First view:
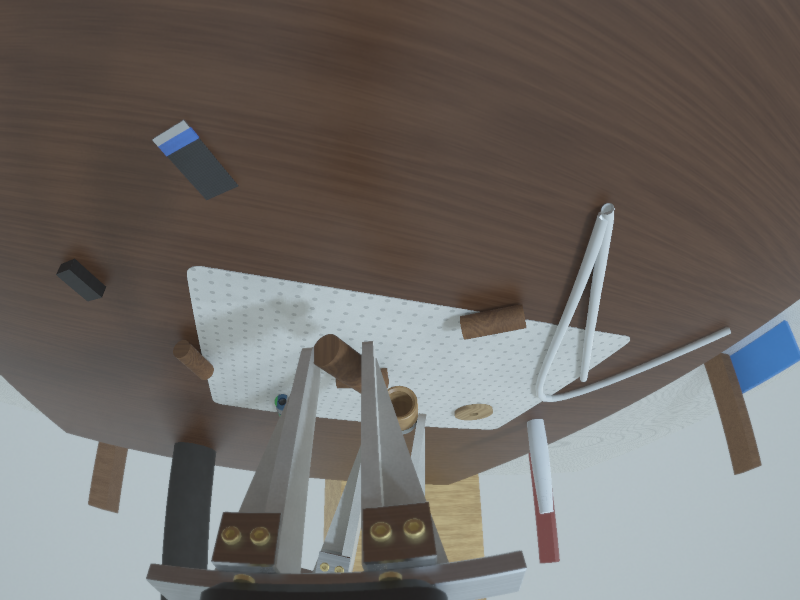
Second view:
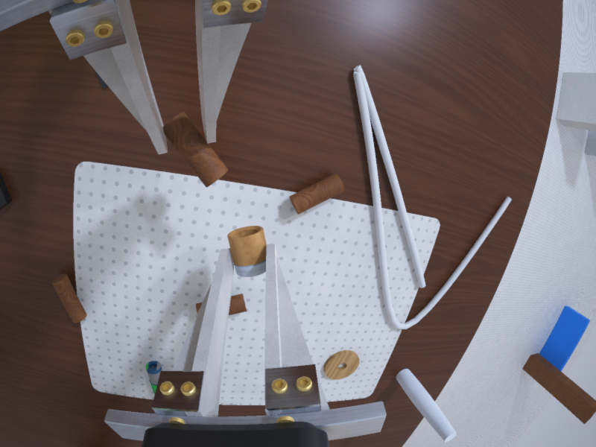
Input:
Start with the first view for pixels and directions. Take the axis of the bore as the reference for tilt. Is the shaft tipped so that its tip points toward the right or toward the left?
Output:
Its tip points toward the right.
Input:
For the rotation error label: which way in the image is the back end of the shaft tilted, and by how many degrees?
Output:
Left, 26°
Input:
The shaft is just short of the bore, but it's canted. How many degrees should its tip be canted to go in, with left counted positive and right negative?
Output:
+26°
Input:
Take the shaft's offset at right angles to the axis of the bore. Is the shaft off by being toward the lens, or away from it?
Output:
Toward the lens, 3.6 mm.
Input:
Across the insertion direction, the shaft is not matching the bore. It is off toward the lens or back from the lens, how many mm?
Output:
Toward the lens, 3.6 mm.
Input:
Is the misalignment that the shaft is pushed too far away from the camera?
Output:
No
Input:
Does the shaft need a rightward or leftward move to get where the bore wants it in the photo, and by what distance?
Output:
Rightward, 9.8 mm
